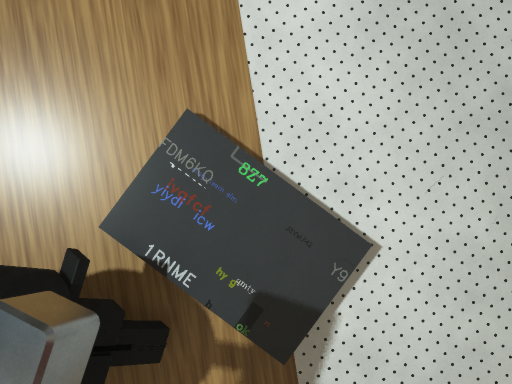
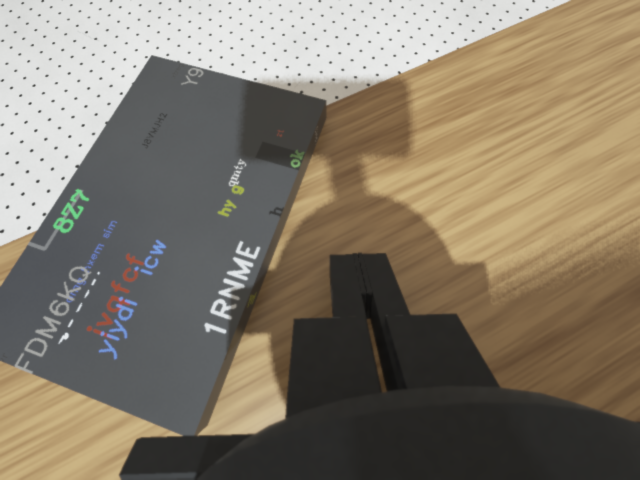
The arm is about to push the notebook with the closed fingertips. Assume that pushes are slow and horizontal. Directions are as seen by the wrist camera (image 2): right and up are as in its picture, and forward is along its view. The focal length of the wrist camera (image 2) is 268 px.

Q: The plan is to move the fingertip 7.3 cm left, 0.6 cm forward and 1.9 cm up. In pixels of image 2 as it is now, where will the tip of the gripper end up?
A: [180, 218]

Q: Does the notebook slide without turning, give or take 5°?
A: Yes

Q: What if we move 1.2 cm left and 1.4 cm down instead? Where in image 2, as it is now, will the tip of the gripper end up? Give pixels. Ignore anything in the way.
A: [325, 299]
